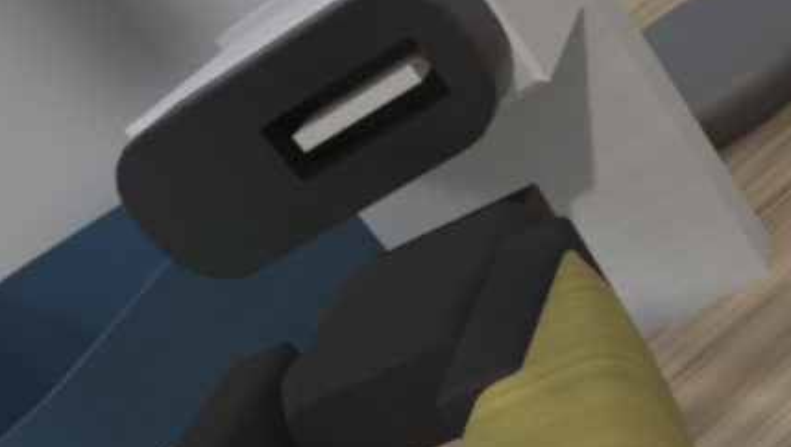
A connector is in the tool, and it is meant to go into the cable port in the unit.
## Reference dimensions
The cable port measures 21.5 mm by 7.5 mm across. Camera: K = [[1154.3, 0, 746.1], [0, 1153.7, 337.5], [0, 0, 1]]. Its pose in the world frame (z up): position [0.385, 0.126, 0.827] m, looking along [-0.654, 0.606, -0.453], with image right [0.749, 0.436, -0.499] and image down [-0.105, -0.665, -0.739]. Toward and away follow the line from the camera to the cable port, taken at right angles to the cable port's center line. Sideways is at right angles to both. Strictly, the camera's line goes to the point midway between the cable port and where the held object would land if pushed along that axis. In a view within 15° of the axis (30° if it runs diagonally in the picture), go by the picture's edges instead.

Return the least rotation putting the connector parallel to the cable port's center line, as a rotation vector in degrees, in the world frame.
[1, 0, 0]
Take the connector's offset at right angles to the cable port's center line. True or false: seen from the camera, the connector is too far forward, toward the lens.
False
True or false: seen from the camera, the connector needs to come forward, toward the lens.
True
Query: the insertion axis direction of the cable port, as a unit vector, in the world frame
[-0.51, 0.86, 0.00]
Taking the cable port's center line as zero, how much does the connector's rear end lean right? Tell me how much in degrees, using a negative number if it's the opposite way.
-1
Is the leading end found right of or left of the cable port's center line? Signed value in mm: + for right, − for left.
+18
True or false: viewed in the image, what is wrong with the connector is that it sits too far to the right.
True
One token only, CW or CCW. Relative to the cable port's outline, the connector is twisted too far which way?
CW
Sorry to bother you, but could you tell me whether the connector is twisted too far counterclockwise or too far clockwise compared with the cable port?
Clockwise
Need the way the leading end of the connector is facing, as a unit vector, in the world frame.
[-0.51, 0.86, -0.01]
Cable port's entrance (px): (354, 111)
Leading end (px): (472, 243)
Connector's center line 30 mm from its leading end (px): (405, 388)
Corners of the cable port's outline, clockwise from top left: (257, 129), (409, 34), (452, 93), (303, 183)
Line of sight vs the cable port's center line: 27°
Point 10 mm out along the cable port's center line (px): (326, 145)
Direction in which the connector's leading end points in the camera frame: [0.00, -0.51, 0.86]
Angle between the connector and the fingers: 0°
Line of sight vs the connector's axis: 29°
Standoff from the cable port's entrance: 5 mm
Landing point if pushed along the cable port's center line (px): (481, 223)
